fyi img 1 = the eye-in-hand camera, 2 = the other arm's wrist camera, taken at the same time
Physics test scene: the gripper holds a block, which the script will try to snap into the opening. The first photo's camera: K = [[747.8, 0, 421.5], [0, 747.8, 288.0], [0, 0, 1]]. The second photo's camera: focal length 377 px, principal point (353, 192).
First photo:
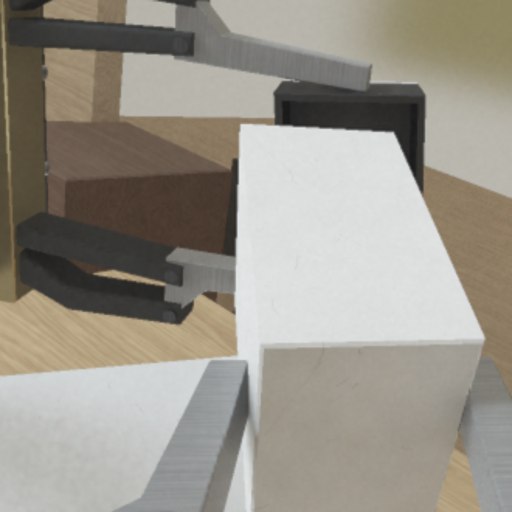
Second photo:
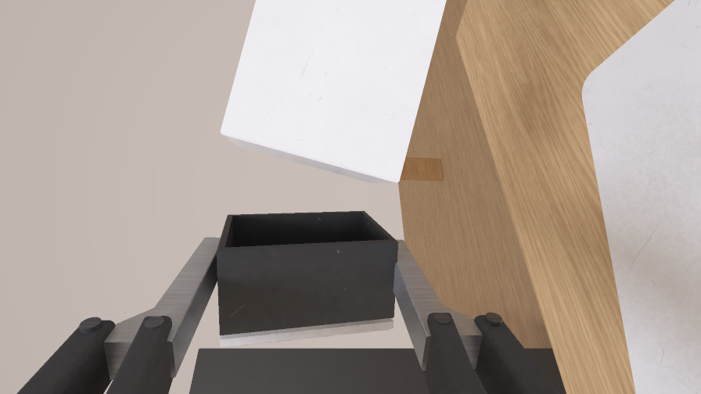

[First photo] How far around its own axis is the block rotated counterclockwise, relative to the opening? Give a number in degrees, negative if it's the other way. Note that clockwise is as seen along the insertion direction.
-6

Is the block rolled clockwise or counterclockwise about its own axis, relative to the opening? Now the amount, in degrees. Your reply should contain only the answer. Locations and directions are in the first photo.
6° clockwise

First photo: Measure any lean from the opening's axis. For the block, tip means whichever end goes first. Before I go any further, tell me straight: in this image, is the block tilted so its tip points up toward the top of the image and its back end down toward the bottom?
Yes

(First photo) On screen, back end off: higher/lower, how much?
Lower, 16°

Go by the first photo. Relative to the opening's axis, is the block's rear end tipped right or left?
right

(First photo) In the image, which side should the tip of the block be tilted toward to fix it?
Right

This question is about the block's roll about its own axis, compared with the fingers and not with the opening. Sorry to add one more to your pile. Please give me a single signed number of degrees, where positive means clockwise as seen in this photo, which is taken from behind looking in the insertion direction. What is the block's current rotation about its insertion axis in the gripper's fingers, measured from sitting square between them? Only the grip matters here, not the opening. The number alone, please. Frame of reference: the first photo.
7

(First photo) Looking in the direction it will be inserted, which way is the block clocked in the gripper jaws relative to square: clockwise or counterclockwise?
Clockwise

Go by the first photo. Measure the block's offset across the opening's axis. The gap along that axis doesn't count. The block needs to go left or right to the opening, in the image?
Right

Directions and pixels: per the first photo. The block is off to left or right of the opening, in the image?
Left

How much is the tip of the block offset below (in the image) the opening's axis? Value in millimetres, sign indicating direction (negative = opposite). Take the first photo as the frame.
-0.3

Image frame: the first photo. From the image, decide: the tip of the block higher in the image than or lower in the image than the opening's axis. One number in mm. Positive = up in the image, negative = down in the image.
+0.3
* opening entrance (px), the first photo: (350, 195)
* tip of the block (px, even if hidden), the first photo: (310, 220)
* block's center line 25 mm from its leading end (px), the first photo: (320, 272)
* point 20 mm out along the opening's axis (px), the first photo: (350, 213)
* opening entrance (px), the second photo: (304, 226)
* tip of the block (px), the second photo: (309, 162)
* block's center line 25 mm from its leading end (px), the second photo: (327, 96)
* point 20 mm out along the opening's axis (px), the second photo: (305, 177)
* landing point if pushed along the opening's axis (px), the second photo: (308, 235)
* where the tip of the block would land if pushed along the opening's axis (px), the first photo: (314, 195)

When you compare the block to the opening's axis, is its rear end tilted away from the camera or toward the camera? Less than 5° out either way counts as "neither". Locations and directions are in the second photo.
away
